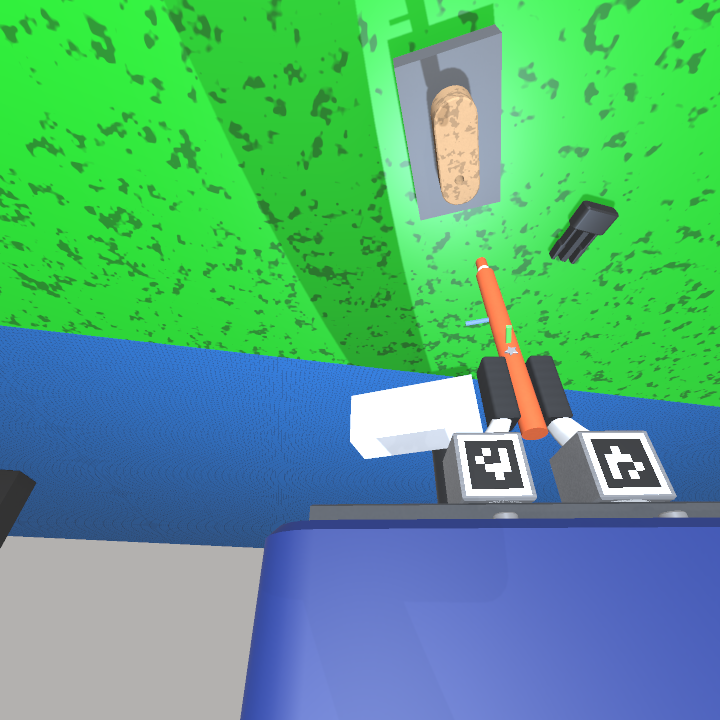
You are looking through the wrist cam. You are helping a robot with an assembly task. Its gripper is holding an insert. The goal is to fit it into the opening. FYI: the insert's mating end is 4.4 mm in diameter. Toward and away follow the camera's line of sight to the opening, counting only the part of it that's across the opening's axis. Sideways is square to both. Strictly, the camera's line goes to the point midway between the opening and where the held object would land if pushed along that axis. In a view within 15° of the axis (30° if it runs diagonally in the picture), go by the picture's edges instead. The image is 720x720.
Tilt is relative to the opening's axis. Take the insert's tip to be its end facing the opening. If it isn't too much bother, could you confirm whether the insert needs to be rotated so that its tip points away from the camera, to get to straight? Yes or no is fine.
No
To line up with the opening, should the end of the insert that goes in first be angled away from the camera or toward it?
toward
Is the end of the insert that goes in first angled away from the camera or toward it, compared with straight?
away
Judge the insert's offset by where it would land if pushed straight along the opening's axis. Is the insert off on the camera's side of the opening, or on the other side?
the other side
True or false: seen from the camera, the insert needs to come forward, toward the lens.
True
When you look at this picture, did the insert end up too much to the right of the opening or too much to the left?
left
